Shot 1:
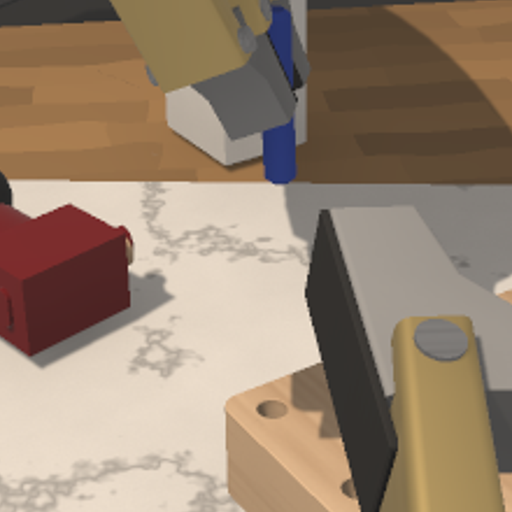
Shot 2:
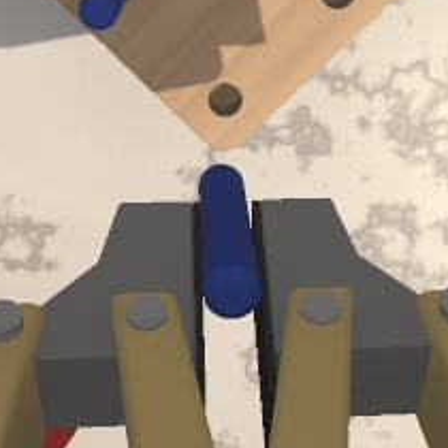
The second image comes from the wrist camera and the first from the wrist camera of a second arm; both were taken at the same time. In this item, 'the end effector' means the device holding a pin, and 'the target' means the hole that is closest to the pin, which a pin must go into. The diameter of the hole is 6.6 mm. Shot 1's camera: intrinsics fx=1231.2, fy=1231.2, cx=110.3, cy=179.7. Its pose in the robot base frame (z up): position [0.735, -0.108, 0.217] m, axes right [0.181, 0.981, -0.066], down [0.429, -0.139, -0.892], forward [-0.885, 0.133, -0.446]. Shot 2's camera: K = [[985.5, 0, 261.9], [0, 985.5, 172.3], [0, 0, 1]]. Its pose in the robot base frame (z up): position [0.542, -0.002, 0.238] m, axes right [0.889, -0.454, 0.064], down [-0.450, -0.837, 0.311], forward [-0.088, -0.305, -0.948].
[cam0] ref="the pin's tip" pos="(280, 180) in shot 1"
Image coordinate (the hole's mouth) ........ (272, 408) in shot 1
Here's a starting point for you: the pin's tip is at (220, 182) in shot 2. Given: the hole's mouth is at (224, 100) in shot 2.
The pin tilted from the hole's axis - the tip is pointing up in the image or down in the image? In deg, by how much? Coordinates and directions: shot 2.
Up, 1.7 degrees
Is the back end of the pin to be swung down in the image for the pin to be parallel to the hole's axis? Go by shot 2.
No
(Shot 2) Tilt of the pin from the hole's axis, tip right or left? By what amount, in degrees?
Left, 0.7 degrees
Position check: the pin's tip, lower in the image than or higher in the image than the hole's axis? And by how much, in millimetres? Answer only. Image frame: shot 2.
Higher, 2 mm
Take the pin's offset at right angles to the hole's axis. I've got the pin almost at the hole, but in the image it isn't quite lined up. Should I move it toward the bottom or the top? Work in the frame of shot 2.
bottom
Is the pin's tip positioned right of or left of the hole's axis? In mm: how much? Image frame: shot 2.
Left, 2 mm
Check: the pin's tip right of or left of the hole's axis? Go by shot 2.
Left
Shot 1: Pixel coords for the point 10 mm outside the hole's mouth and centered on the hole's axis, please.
(272, 370)
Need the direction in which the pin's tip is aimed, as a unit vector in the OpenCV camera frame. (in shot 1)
[0.10, 0.89, 0.45]
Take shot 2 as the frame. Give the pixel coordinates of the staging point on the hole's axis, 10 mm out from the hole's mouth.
(226, 113)
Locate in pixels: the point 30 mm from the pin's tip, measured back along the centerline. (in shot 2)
(230, 274)
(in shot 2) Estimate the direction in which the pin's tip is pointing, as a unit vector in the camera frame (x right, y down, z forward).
[-0.08, -0.34, 0.94]
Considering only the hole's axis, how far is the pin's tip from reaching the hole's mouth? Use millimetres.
55 mm
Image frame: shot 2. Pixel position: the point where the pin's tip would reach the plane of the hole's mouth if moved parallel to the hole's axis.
(214, 92)
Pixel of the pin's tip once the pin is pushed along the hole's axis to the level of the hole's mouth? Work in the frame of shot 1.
(281, 403)
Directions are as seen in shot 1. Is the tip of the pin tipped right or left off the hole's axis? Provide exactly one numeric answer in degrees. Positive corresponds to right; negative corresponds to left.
1.7
